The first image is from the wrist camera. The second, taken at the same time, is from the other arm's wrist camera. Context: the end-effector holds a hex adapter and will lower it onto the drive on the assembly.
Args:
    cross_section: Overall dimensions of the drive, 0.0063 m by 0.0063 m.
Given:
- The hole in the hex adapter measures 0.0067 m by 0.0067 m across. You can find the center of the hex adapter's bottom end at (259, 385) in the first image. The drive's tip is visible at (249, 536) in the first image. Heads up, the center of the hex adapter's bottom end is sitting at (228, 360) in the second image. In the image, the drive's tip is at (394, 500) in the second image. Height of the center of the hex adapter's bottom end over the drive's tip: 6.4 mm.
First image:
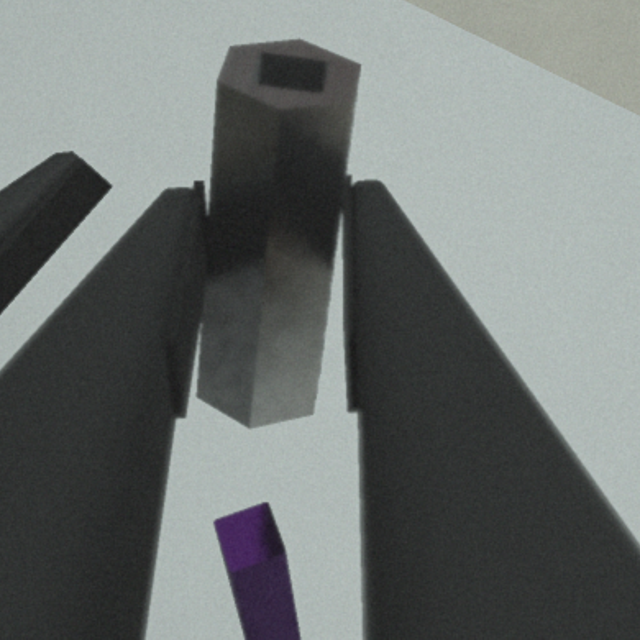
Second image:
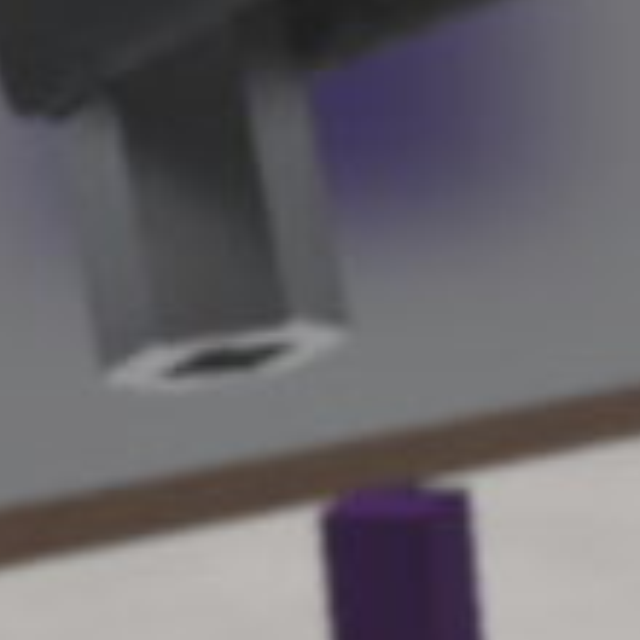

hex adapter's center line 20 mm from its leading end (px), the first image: (274, 236)
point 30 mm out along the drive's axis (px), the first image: (218, 396)
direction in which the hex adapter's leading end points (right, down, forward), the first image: [-0.10, 0.83, 0.55]
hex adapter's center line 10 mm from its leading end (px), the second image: (196, 195)
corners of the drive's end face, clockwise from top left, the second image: (313, 513), (370, 484), (474, 487), (420, 516)
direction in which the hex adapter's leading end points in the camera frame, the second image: [0.20, 0.96, -0.19]
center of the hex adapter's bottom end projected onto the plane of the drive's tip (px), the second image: (239, 468)
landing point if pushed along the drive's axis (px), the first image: (264, 414)
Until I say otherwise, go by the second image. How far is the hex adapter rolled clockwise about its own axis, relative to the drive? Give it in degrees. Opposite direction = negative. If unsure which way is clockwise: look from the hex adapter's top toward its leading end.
26
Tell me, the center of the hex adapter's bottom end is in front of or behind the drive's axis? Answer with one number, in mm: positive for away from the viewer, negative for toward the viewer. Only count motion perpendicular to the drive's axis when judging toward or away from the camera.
12.1
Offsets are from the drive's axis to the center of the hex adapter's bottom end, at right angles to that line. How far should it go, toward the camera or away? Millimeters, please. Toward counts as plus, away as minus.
+12.1 mm
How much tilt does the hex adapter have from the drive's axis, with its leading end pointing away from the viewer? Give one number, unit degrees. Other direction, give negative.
-20
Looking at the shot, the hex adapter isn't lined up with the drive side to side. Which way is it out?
Left
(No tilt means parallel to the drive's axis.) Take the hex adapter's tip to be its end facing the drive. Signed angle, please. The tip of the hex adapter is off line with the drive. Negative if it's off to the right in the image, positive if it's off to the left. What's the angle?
-5°
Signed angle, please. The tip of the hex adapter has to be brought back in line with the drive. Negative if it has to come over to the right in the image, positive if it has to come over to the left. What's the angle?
5°
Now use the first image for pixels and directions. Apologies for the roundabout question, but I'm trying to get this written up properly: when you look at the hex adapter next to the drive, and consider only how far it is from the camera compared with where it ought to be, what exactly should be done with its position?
Move it closer to the camera
